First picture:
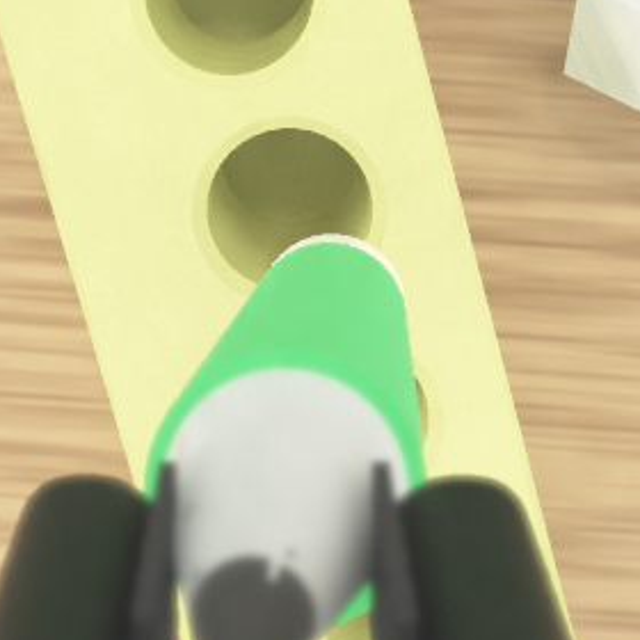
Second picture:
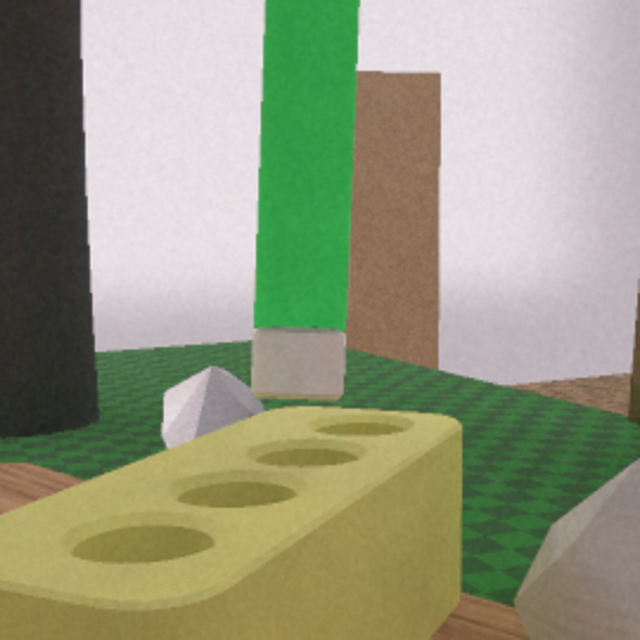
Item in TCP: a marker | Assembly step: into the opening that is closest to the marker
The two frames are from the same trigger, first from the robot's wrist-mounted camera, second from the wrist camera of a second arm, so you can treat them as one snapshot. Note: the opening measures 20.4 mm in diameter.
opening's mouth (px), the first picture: (289, 213)
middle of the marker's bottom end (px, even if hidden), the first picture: (332, 306)
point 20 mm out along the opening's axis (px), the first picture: (288, 253)
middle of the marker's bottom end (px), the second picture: (296, 398)
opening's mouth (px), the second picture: (306, 451)
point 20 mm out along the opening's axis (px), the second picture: (304, 348)
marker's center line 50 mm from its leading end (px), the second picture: (307, 117)
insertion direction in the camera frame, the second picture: [0.04, 0.98, 0.21]
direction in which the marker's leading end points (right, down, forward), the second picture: [-0.04, 1.00, 0.07]
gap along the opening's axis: 12 mm
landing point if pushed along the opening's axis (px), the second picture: (298, 463)
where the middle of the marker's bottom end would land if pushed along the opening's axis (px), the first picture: (330, 278)

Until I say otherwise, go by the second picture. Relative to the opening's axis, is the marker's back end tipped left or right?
right

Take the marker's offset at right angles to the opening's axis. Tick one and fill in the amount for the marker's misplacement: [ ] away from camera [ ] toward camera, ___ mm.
Toward camera, 9 mm

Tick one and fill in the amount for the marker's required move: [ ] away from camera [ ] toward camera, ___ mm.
Away from camera, 9 mm

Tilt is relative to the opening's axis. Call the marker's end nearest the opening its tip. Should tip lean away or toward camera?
away
